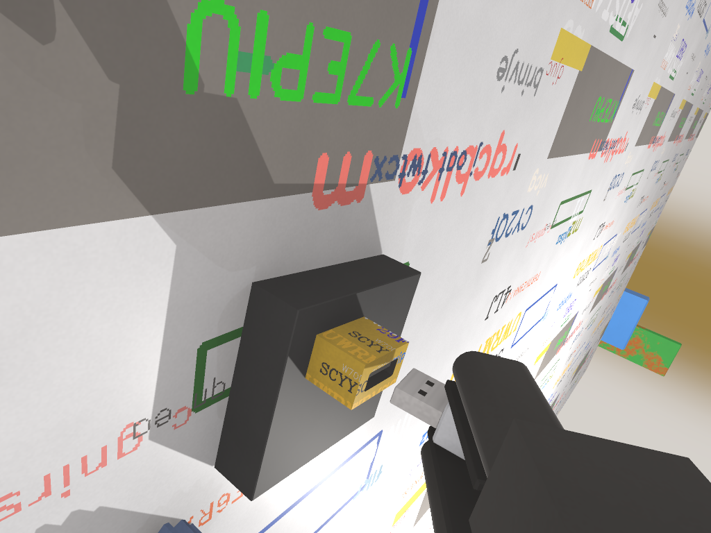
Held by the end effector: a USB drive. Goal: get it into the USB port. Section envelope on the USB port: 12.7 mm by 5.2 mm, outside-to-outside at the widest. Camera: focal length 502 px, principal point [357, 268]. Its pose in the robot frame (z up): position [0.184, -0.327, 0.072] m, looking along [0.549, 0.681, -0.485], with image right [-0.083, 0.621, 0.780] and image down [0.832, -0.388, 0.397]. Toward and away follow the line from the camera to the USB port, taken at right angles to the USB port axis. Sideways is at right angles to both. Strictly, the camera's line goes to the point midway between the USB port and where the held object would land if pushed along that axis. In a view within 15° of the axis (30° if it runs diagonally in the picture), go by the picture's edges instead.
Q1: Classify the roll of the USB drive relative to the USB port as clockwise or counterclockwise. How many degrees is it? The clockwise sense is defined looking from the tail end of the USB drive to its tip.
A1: 0°
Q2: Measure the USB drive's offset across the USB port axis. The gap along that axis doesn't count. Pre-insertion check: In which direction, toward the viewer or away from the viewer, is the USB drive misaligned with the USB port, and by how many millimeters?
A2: Away from the viewer, 3.1 mm
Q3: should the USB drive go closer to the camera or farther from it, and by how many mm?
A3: closer to the camera, 3.1 mm
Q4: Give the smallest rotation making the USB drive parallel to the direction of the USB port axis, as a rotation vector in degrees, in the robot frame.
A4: [8, -4, 0]
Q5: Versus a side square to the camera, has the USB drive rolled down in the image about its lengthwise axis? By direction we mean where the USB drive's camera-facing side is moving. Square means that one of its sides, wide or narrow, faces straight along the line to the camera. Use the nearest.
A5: Yes
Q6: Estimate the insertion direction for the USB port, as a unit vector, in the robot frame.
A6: [0.00, 0.00, -1.00]
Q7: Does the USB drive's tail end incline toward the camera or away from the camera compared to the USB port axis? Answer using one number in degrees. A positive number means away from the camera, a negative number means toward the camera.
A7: +8
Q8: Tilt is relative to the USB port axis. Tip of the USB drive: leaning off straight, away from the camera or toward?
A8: Toward
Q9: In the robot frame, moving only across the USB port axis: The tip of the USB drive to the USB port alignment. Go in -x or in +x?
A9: -x
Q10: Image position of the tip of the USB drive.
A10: [401, 384]
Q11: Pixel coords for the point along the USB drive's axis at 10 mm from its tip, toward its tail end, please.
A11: [439, 405]
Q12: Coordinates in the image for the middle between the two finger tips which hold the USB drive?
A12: [472, 413]
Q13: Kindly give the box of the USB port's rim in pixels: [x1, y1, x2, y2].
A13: [363, 357, 398, 392]
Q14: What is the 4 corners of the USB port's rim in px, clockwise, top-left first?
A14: [369, 373], [398, 357], [392, 375], [363, 392]
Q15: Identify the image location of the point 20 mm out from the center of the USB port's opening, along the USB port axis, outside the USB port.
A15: [455, 420]
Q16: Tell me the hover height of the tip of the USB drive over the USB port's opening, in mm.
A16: 4.4 mm
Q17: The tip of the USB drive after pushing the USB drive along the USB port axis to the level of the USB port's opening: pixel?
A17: [386, 375]
